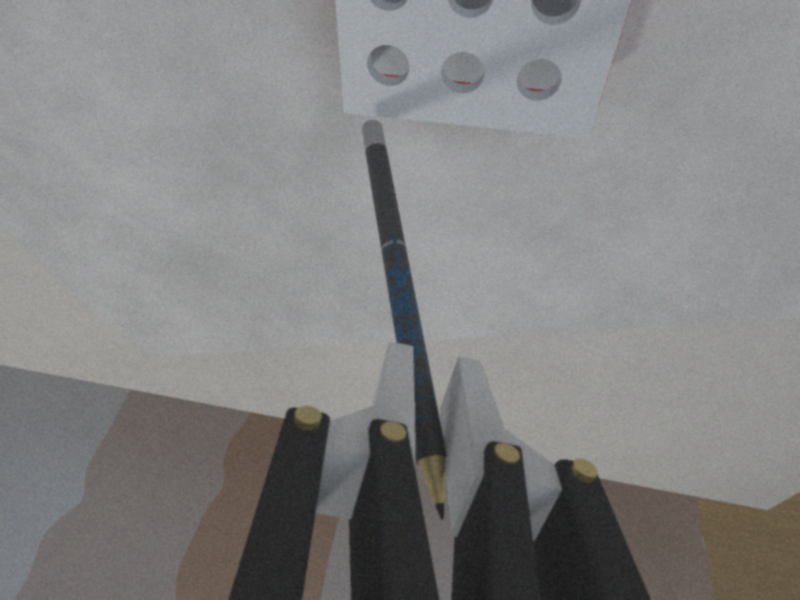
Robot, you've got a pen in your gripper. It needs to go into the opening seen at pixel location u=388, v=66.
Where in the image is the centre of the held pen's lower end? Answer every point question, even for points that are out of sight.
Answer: [371, 126]
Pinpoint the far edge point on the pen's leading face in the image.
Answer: [369, 132]
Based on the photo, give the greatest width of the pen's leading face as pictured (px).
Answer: 15 px
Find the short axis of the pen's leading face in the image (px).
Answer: 13 px
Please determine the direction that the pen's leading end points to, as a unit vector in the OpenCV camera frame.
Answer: [-0.15, -0.82, 0.55]
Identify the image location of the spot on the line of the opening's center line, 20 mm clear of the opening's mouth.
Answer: [375, 100]
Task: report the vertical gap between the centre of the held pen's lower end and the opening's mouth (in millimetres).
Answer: 4.9 mm
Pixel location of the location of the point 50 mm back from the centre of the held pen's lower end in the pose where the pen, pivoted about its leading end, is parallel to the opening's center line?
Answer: [335, 229]
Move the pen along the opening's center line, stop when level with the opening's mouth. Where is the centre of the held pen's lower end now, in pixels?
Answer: [374, 118]
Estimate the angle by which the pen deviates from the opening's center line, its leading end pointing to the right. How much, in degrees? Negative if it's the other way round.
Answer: -19
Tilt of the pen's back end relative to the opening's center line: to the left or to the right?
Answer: right
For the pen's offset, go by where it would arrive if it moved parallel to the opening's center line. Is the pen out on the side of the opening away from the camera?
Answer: Yes
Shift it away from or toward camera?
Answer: Toward
